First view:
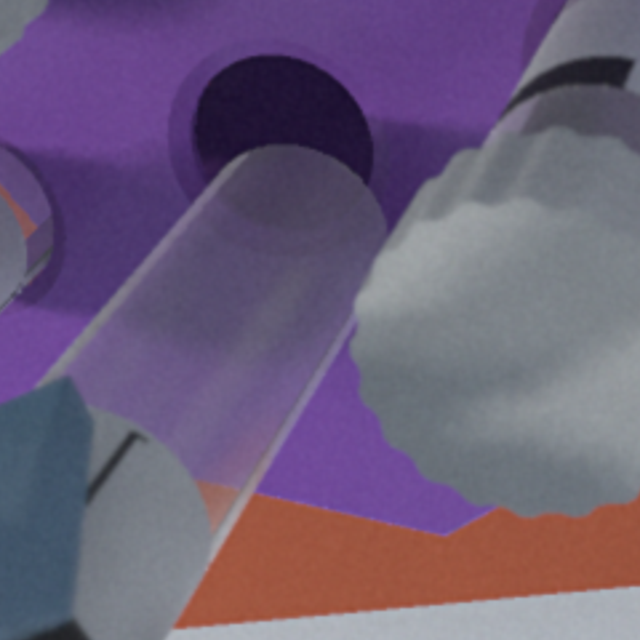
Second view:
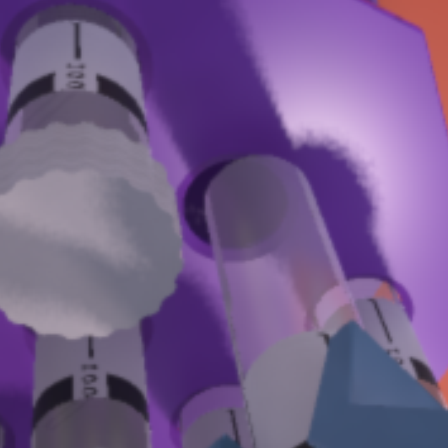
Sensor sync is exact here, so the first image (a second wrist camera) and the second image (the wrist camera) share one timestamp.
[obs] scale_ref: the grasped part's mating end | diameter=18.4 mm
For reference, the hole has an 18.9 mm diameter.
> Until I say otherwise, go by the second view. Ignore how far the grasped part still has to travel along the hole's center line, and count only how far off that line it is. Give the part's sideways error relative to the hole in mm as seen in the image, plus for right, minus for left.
+4 mm
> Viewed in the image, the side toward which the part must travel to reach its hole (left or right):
Left
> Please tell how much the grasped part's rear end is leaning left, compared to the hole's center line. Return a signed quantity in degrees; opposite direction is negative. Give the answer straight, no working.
0.0
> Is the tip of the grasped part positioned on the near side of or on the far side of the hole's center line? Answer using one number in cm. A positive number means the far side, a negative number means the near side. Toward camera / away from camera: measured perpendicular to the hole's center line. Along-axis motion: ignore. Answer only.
-0.5
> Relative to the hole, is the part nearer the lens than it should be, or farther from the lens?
Nearer
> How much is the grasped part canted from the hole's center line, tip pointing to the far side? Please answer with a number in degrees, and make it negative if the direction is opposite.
0.0
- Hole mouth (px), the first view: (276, 151)
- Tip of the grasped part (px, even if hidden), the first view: (297, 231)
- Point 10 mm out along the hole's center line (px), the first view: (243, 191)
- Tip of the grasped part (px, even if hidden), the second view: (258, 200)
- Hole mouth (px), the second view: (237, 209)
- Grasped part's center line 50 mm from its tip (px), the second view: (312, 387)
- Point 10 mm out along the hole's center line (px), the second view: (244, 238)
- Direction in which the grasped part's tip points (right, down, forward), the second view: [-0.28, -0.58, 0.76]
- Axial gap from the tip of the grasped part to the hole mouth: 0.7 cm
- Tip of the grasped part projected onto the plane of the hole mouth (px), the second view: (252, 180)
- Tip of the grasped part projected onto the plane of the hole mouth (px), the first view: (319, 200)
